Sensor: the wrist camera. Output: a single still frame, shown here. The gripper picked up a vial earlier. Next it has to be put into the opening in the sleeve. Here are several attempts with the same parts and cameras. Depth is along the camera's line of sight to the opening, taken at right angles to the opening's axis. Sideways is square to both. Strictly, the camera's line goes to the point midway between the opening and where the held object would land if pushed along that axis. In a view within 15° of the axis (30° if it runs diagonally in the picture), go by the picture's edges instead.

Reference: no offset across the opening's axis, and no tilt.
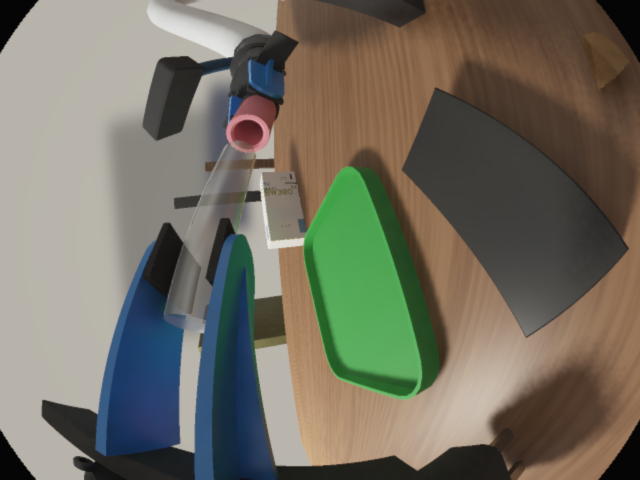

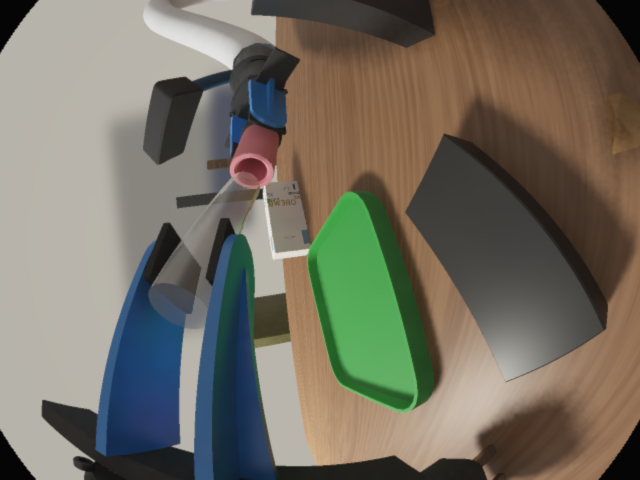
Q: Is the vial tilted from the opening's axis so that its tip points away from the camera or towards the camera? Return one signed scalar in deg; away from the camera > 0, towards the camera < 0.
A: 19

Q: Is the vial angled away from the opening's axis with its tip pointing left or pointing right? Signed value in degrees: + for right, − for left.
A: 7

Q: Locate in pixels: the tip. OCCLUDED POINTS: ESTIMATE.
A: (244, 186)

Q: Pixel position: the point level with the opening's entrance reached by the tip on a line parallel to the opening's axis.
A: (248, 173)

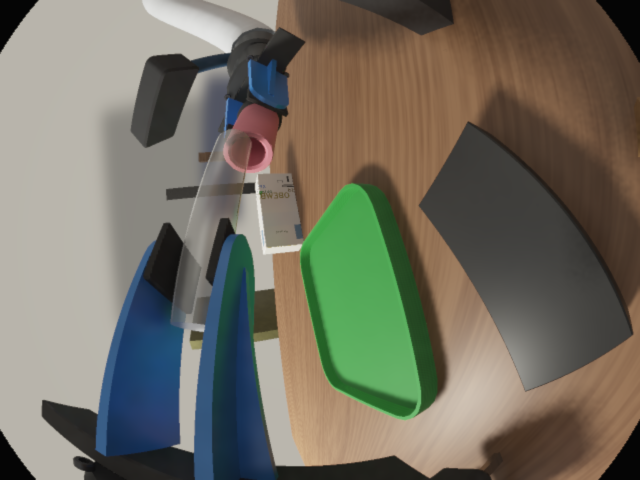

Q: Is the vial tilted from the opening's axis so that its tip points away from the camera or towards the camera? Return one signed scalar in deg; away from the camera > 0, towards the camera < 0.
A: -4

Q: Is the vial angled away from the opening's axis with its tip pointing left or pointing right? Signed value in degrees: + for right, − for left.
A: -3

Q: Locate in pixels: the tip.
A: (234, 142)

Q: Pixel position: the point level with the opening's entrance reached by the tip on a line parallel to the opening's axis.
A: (235, 140)

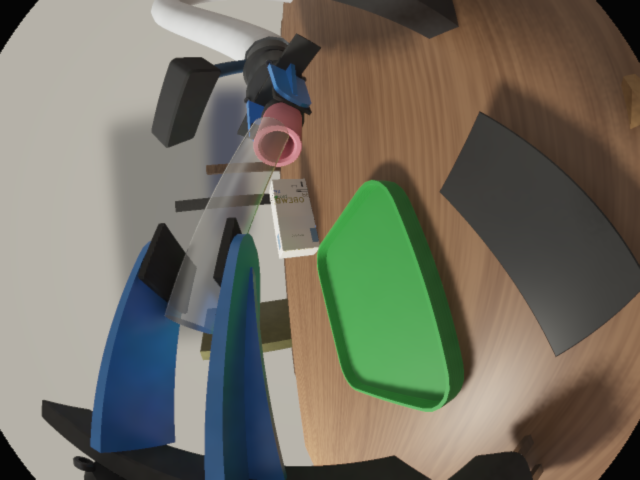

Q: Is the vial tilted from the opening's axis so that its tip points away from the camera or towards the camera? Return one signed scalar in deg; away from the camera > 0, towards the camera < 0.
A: -19

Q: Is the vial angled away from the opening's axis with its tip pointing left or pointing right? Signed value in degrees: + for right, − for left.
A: 11

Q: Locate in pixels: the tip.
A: (271, 130)

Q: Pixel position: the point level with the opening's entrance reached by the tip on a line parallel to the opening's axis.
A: (274, 119)

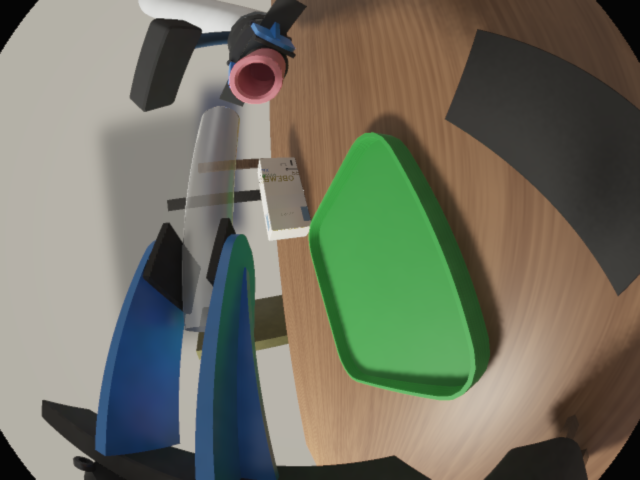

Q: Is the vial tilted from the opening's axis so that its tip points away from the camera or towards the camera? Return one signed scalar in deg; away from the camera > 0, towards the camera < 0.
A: -17

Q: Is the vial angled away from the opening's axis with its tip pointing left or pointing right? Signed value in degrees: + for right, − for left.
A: -16

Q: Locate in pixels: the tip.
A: (221, 119)

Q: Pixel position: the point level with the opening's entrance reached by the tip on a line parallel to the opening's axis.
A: (230, 105)

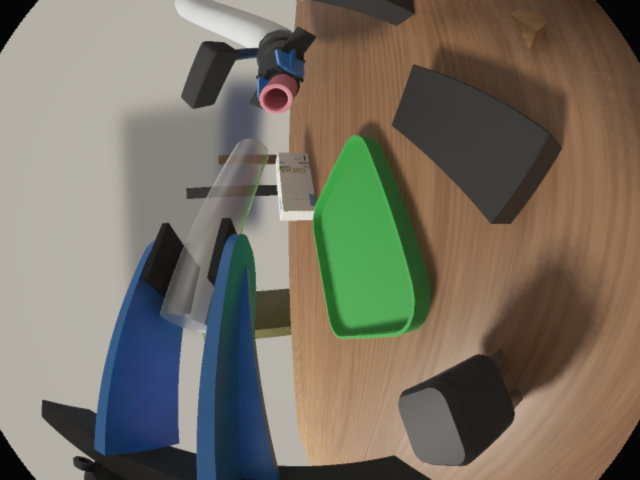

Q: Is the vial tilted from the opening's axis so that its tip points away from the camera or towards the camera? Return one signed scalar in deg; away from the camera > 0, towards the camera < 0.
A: -2

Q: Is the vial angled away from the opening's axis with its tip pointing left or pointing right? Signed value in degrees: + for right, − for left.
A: 2

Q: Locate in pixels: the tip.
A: (251, 152)

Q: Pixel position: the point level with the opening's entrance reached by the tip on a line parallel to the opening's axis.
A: (276, 102)

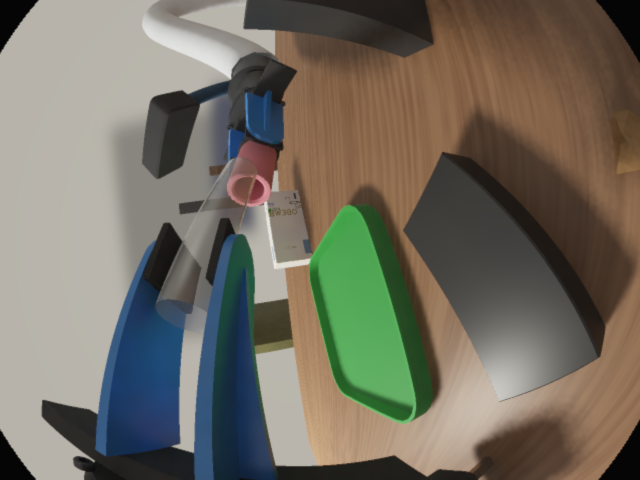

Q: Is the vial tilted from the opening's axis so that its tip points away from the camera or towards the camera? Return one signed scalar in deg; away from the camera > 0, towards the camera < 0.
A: 10

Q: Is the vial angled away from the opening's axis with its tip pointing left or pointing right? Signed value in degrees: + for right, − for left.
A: 3

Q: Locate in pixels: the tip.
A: (241, 171)

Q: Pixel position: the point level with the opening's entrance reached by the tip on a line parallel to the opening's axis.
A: (241, 169)

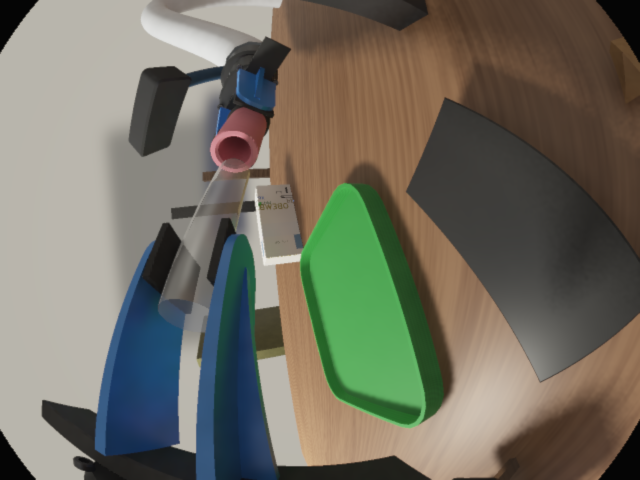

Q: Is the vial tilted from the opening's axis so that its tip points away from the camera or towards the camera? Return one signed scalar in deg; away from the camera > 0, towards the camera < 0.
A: 9

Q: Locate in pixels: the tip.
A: (234, 172)

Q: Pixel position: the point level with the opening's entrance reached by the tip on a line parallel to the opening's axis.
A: (236, 167)
